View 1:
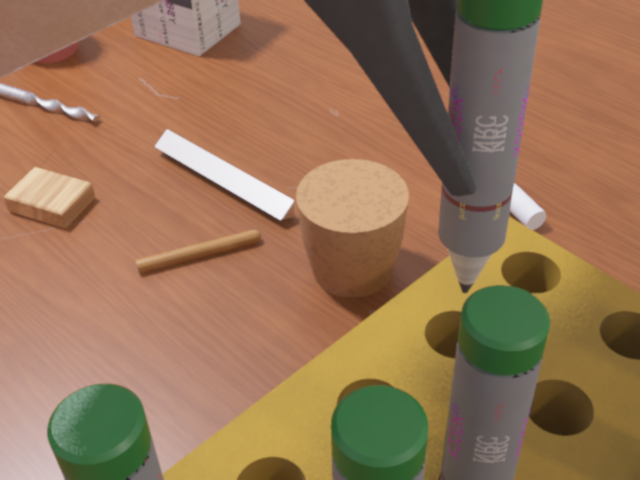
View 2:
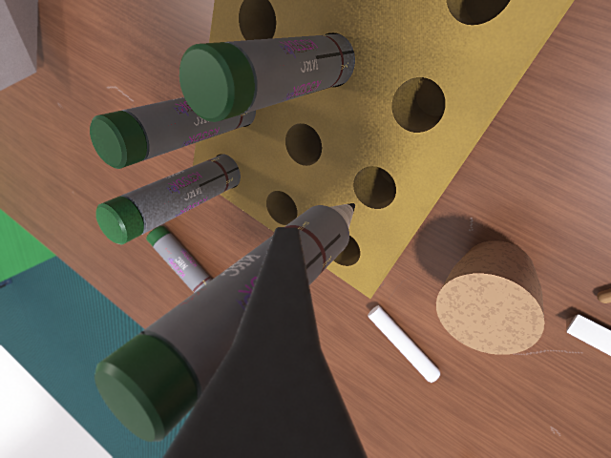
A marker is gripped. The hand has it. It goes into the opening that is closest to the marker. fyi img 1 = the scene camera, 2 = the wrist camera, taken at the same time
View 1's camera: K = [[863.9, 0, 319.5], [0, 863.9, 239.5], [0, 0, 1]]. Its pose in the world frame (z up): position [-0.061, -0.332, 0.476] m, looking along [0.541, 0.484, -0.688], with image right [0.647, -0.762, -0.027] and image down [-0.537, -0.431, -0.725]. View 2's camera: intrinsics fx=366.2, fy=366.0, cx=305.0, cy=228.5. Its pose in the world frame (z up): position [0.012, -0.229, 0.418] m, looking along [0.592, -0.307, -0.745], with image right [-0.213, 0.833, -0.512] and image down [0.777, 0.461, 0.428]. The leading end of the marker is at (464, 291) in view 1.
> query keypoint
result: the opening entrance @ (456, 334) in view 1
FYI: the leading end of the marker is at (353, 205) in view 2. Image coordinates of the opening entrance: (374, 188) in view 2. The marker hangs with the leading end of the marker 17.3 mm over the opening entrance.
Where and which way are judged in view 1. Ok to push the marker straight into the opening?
Not yet. Shift the marker 0.9 mm left. Then push it straight in.
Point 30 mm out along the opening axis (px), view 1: (465, 255)
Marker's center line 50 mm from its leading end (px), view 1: (483, 137)
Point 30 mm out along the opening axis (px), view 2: (339, 220)
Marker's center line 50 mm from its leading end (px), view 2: (268, 279)
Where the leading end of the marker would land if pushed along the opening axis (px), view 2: (372, 188)
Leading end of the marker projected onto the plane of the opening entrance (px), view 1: (459, 334)

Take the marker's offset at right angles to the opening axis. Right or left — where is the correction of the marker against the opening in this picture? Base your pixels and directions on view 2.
Right

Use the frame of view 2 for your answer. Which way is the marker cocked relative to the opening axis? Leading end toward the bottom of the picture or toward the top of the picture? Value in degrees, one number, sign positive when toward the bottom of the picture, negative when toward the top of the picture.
1
